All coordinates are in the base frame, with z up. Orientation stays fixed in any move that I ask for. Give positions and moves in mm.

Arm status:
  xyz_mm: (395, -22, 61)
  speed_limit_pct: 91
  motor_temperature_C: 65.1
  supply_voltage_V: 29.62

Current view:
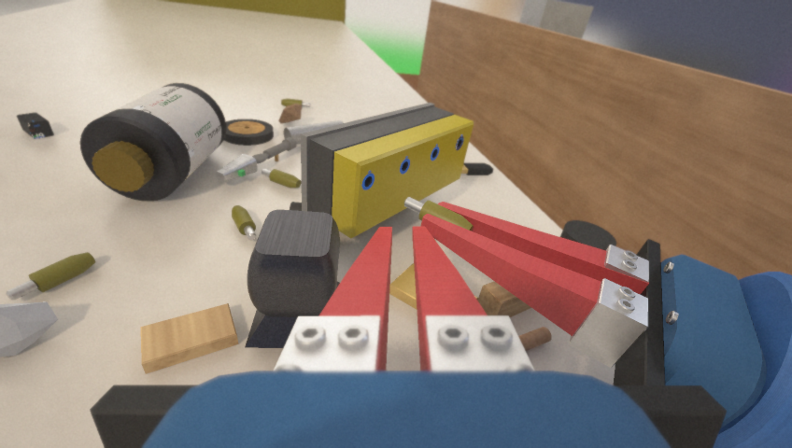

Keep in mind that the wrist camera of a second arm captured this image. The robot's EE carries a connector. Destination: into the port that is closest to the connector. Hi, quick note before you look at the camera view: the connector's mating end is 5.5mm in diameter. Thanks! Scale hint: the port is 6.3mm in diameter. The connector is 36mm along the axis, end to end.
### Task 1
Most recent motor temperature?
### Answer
65.1 C
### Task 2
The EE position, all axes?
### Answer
(395, -22, 61)
